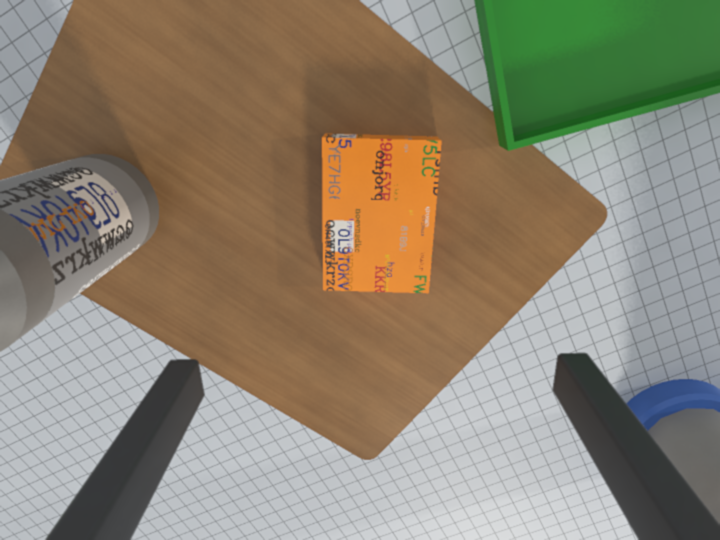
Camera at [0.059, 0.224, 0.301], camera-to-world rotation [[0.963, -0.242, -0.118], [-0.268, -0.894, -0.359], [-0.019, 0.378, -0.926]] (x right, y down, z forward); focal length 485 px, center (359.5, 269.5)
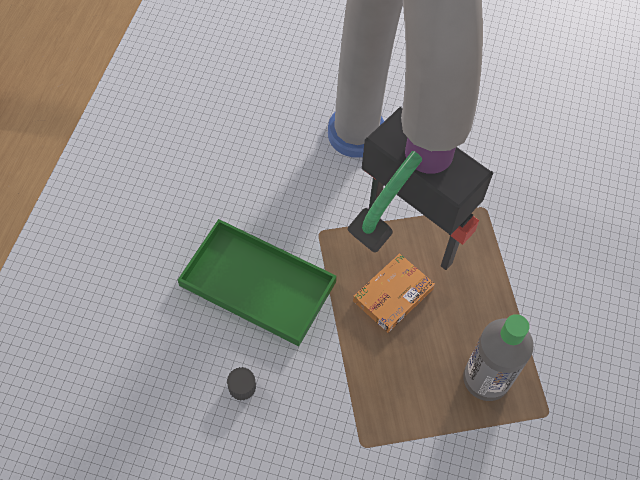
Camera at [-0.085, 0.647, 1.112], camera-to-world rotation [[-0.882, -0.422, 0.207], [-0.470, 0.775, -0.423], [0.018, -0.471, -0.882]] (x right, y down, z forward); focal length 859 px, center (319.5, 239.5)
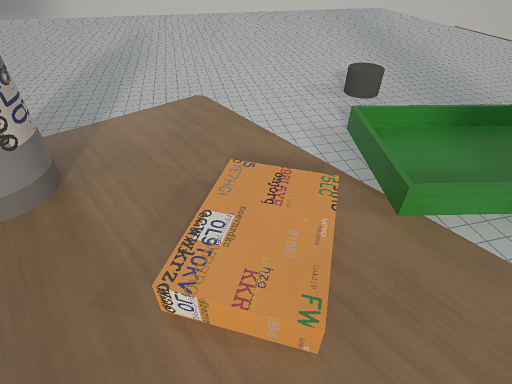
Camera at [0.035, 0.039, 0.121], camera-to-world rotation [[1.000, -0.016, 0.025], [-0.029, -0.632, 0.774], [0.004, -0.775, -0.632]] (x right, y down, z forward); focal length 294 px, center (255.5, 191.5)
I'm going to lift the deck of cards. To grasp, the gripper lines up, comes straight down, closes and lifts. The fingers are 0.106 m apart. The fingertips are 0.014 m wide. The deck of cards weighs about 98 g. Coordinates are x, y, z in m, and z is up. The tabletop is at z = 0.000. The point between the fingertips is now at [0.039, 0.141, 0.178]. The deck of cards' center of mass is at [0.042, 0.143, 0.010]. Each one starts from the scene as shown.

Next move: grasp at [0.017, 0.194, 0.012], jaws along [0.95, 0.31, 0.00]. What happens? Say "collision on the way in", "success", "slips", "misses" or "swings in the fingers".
slips

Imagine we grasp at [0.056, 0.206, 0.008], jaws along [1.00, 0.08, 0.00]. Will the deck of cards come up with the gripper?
No.

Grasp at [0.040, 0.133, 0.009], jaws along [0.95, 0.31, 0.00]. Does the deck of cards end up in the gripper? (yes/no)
yes

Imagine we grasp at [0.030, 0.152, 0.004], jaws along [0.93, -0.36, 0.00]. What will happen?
It's held firmly, and lifts cleanly.

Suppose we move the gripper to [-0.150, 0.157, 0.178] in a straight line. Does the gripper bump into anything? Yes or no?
No

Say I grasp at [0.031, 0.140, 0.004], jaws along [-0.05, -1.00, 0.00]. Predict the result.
A finger hits the deck of cards on the way in.

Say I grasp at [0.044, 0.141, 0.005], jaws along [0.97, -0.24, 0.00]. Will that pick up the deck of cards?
Yes

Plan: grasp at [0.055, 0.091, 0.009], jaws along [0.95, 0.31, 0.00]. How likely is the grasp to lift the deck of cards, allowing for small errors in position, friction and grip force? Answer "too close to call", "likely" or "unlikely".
unlikely

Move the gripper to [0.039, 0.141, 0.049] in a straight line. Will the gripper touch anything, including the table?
No

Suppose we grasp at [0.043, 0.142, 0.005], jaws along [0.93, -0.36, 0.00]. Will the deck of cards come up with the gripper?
Yes.

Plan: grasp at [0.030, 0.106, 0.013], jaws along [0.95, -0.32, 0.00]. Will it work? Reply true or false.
true

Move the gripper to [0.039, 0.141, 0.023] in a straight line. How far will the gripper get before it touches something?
All the way

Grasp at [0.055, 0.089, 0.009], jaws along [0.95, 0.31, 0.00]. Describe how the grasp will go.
It slips out as the fingers close.

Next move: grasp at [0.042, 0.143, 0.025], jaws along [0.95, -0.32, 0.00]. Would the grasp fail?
Yes

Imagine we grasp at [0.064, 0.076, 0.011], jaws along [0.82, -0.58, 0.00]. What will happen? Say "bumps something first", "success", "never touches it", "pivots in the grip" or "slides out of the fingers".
bumps something first

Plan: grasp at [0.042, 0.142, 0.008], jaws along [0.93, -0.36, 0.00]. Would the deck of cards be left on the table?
No.
